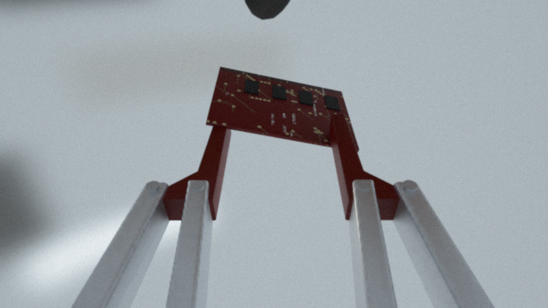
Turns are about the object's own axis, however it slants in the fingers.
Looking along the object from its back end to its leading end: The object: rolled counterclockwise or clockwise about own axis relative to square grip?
Clockwise

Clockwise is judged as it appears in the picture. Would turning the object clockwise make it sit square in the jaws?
No

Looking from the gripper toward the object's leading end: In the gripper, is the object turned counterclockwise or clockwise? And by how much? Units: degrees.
14° clockwise

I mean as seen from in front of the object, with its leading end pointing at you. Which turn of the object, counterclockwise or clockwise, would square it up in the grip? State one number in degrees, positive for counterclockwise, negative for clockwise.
-14
